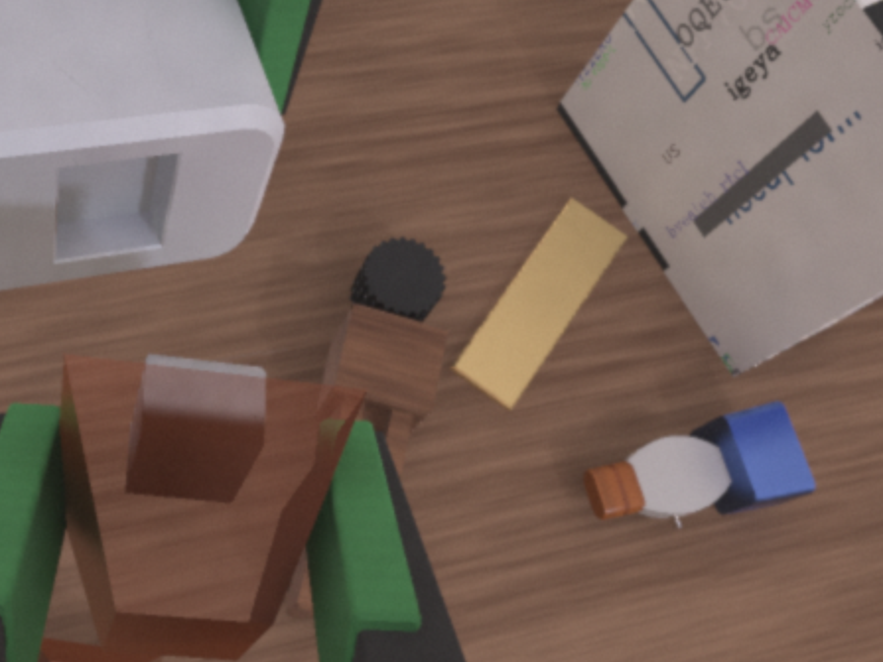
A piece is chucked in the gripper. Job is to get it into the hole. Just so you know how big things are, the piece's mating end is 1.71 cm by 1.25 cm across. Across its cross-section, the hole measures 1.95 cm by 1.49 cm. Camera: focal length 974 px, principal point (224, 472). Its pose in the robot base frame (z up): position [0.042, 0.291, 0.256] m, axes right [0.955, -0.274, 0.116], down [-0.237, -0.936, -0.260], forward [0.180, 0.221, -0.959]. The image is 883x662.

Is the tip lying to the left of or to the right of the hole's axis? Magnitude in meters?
0.0027 m right

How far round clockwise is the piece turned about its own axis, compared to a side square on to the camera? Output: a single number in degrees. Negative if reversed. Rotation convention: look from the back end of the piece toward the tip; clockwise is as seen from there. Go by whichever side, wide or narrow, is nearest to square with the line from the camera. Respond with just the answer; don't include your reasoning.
8

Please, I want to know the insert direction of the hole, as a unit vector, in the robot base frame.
[0.00, 1.00, -0.09]

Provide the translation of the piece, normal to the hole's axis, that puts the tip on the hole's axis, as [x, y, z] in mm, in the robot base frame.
[-1.1, -0.8, -9.1]

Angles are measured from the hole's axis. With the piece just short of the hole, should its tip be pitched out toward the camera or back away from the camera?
Out toward the camera

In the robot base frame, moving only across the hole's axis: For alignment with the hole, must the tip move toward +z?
No

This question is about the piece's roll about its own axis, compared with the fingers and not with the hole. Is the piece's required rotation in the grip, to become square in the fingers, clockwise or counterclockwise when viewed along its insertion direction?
Counterclockwise

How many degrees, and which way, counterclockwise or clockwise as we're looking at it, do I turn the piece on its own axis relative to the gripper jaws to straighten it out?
8 degrees counterclockwise

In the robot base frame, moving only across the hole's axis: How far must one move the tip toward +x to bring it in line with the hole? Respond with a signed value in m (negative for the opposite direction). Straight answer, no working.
-0.0011

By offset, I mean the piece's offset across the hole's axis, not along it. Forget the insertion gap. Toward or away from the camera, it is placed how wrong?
Too much toward the camera

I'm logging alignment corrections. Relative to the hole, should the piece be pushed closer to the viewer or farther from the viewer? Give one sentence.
It should be pushed farther from the viewer.

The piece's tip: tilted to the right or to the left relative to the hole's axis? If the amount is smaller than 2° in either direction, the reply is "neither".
Right

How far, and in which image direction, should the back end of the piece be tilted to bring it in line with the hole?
18° to the right
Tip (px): (193, 395)
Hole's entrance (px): (114, 211)
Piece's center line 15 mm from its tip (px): (187, 522)
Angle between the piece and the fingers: 34°
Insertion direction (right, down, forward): [-0.28, -0.91, 0.31]
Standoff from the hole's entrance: 0.0318 m
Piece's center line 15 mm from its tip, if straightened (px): (232, 519)
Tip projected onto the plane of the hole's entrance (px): (122, 164)
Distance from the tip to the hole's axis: 0.0092 m
